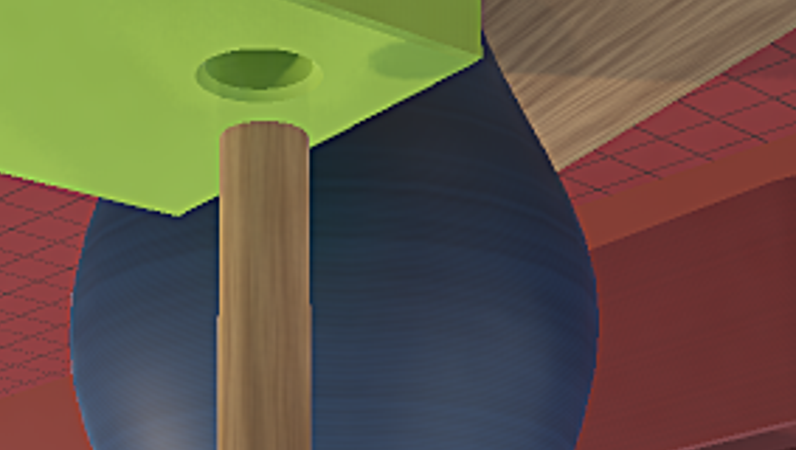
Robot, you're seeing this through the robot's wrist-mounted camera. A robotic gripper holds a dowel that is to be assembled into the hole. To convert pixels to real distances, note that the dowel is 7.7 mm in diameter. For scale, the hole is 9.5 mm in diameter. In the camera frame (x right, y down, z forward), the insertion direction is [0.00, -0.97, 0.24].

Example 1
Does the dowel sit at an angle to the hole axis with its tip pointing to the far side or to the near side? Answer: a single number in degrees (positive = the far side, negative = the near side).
0
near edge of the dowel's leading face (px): (264, 120)
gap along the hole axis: 6.1 mm
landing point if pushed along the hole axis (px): (264, 73)
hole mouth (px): (259, 76)
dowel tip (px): (264, 138)
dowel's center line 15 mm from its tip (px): (264, 303)
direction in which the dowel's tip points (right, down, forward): [0.00, -0.97, 0.24]
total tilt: 0 deg
